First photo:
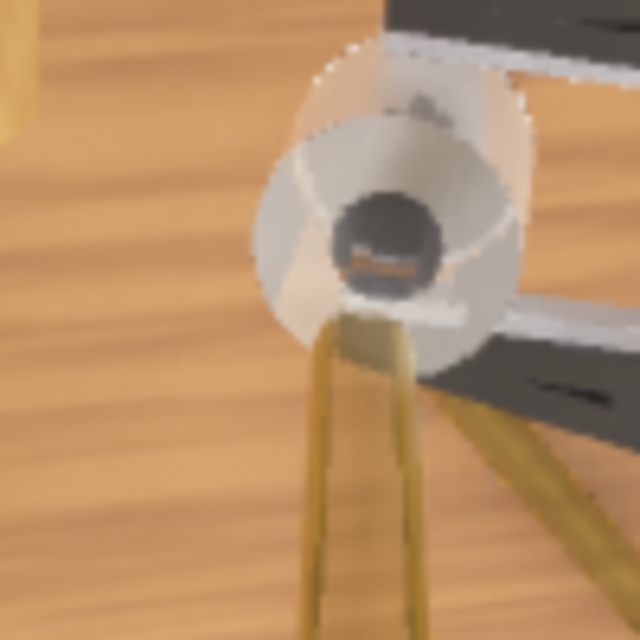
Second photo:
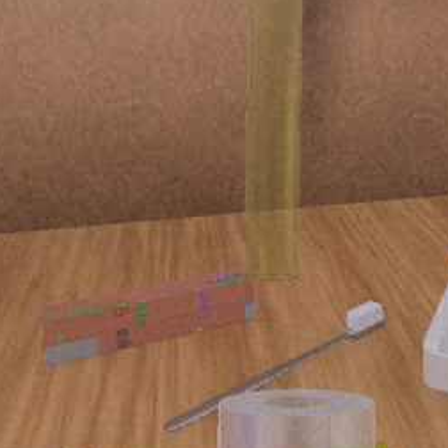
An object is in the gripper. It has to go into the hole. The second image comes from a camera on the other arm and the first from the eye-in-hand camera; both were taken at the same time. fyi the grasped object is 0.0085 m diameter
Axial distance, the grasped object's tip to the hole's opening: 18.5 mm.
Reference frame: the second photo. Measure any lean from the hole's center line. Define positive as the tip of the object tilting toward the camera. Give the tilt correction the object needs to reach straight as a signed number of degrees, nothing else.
5

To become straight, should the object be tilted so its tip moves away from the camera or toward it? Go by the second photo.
It should be tilted so its tip moves toward the camera.

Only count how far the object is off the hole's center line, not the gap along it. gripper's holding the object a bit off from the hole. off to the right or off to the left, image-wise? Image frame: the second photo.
to the left

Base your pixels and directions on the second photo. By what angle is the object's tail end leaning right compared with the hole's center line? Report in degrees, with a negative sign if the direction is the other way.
1
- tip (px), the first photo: (362, 358)
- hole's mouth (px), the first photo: (387, 247)
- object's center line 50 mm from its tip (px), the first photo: (363, 620)
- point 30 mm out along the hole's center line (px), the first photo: (355, 362)
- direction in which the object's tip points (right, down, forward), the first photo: [0.01, -0.08, 1.00]
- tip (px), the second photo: (271, 277)
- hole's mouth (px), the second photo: (296, 401)
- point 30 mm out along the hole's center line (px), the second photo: (295, 202)
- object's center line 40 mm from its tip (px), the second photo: (274, 20)
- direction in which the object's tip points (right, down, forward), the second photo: [-0.01, 1.00, -0.07]
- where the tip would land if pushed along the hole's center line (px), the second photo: (271, 402)
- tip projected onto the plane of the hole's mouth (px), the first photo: (381, 288)
